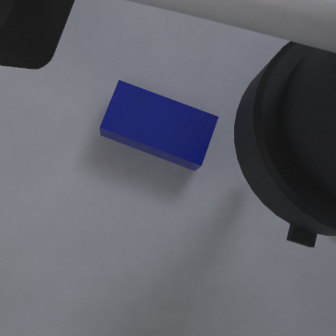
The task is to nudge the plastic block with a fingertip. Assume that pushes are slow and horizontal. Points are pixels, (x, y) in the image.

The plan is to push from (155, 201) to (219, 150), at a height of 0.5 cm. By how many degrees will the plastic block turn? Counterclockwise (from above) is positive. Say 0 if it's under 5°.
30
